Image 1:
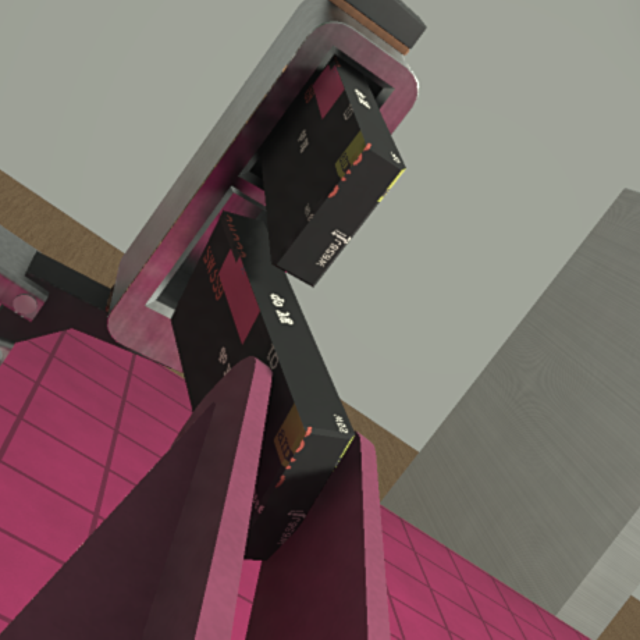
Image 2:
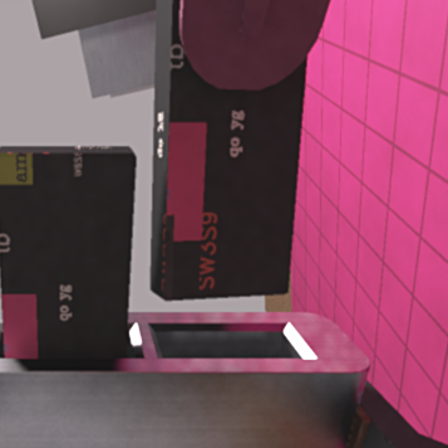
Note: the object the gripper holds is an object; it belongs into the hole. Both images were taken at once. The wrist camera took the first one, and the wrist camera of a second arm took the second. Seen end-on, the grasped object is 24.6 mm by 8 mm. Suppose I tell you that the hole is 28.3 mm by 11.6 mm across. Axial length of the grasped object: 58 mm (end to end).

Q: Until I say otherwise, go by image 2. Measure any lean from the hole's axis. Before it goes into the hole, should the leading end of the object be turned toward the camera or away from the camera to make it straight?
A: away
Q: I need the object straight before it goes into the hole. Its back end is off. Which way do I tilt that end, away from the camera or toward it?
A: Toward the camera.
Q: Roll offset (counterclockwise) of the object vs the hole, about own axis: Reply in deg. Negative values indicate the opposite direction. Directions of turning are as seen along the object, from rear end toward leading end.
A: 10
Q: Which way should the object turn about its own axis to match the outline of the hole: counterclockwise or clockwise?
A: clockwise
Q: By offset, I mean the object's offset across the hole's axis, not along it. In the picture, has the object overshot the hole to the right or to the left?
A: It has overshot to the left.
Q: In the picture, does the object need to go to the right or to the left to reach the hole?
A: It needs to go to the right.
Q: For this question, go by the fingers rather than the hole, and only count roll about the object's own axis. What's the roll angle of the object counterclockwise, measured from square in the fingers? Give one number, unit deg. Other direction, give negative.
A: 15
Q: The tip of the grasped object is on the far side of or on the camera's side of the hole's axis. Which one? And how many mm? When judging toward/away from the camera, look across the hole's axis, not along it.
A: 5 mm to the camera's side
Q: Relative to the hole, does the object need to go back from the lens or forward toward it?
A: Back from the lens, 5 mm.
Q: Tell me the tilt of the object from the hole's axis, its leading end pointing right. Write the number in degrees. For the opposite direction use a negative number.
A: 4
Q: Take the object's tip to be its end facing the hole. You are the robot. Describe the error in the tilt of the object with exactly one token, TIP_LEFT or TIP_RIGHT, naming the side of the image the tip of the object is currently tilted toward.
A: TIP_RIGHT
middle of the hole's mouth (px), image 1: x=219, y=264
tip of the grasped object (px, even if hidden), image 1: x=215, y=269
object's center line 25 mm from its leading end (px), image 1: x=243, y=352
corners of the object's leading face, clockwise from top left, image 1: x=224, y=212, x=258, y=221, x=208, y=322, x=173, y=315
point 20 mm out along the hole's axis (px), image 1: x=218, y=316
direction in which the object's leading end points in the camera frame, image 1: [-0.37, -0.52, 0.76]
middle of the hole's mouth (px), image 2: x=227, y=339
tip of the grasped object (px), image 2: x=217, y=293
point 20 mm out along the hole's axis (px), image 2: x=240, y=249
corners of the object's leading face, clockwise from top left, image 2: x=153, y=292, x=264, y=287, x=283, y=294, x=165, y=301
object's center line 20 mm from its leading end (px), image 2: x=223, y=187
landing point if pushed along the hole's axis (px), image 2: x=210, y=348
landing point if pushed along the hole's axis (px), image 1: x=216, y=240
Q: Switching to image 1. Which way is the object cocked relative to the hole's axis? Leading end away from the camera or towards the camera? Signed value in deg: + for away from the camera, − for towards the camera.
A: -6
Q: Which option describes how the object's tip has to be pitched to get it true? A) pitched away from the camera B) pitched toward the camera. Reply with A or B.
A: A
